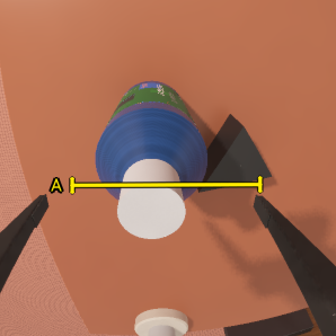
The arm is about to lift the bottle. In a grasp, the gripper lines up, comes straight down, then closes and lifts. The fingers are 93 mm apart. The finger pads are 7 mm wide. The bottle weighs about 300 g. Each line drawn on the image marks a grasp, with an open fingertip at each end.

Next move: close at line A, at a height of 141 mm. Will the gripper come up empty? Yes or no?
No
